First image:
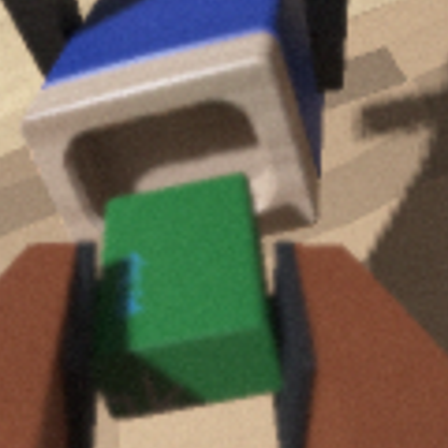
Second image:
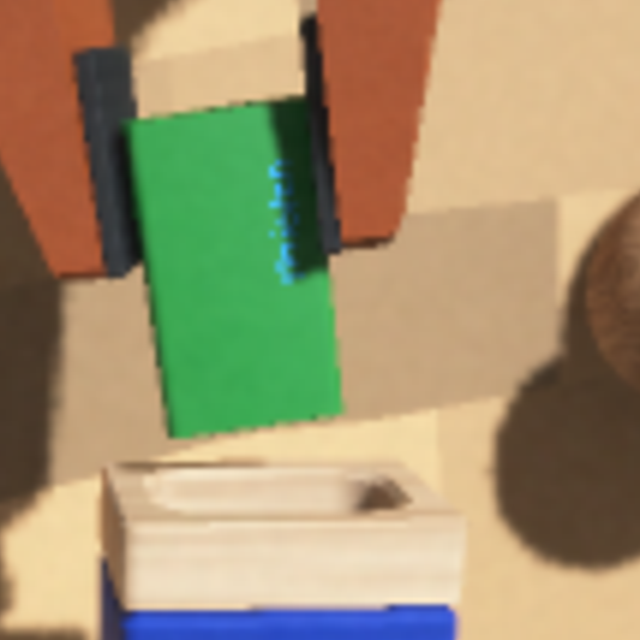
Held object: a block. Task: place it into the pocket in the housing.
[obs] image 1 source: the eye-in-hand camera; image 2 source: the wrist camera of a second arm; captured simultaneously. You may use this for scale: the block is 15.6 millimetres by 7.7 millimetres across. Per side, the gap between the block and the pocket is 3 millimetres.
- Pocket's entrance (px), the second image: (274, 488)
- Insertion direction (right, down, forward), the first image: [0.16, -0.65, 0.75]
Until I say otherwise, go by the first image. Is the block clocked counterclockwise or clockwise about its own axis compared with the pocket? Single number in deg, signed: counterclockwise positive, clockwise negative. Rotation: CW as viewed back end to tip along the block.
-5
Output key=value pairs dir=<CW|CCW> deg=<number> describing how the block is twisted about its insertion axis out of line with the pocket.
dir=CW deg=5
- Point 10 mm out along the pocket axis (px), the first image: (153, 221)
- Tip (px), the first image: (183, 215)
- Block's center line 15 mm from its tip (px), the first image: (185, 296)
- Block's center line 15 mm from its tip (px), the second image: (232, 249)
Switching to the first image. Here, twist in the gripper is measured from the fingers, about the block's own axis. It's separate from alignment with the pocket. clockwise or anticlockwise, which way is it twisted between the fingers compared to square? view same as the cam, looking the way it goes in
anticlockwise
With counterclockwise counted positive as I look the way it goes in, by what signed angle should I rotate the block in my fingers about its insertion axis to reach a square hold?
-14°
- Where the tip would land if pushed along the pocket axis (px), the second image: (249, 482)
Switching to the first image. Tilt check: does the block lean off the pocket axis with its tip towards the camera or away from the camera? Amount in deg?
5° away
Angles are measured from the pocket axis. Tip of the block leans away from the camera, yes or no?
Yes
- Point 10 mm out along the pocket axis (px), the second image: (280, 378)
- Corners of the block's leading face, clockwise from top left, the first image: (103, 200), (247, 169), (261, 230), (122, 258)
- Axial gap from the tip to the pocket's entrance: 6 mm
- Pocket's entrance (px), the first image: (168, 172)
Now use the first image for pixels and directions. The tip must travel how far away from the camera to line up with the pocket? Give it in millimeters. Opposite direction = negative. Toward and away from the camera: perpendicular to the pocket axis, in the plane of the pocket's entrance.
-1
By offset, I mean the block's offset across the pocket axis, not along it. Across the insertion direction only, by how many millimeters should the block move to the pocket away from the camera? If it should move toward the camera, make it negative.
-1 mm
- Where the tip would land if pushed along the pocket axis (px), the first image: (190, 186)
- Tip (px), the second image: (252, 418)
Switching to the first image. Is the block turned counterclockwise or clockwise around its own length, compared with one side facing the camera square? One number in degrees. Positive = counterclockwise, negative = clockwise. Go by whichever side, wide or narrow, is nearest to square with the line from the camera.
+12
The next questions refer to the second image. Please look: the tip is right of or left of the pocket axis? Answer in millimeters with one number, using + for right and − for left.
-2
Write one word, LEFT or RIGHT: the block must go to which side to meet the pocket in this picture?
RIGHT
